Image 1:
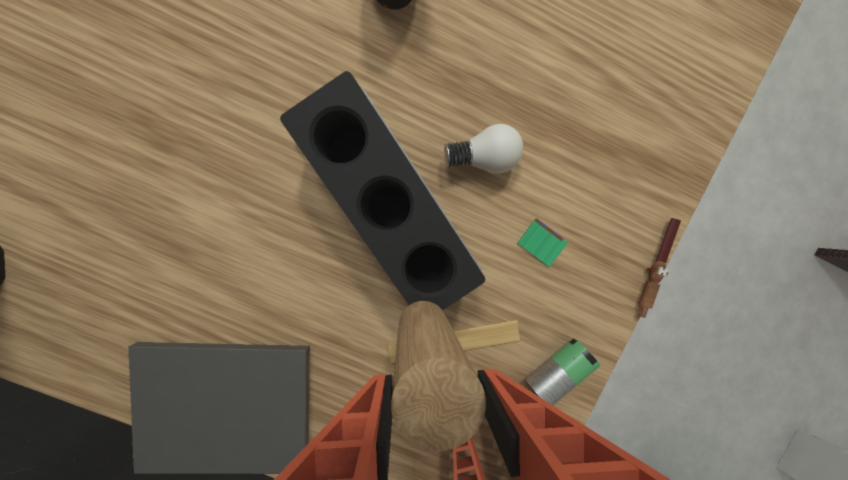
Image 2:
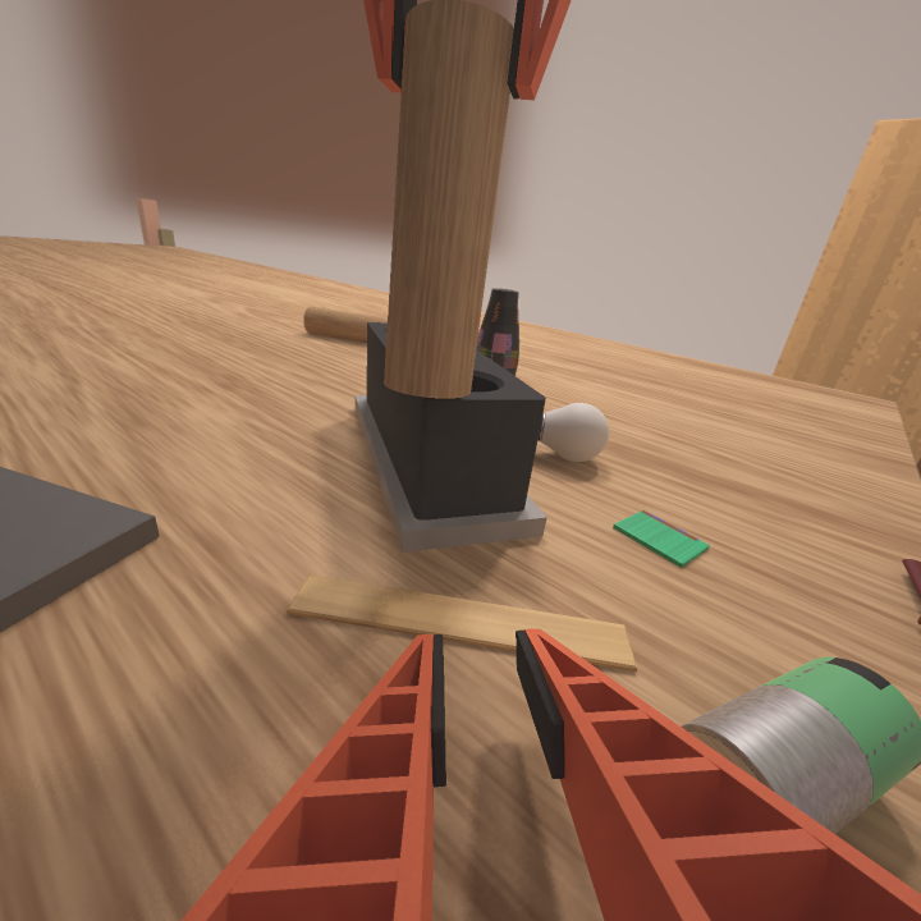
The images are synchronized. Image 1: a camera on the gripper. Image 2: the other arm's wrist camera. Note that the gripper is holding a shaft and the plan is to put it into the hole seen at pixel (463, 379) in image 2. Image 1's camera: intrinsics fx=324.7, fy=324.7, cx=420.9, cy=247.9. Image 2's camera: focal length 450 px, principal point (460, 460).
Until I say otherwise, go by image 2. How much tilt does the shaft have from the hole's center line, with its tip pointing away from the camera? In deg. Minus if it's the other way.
-4

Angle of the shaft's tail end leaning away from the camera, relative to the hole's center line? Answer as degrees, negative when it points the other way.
4

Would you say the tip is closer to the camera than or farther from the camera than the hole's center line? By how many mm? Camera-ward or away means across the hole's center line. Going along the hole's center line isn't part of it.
Closer, 30.0 mm
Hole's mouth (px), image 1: (429, 269)
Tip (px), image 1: (423, 325)
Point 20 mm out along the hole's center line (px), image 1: (432, 275)
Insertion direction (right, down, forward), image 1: [-0.05, -0.10, 0.99]
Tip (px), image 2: (427, 386)
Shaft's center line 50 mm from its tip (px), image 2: (443, 218)
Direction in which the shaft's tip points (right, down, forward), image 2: [-0.12, 0.92, 0.37]
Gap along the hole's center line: 4.4 mm
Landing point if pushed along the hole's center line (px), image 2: (426, 399)
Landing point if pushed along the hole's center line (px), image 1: (422, 322)

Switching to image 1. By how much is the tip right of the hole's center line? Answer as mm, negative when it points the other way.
-4.0

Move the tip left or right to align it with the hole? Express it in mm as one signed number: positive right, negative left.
4.0
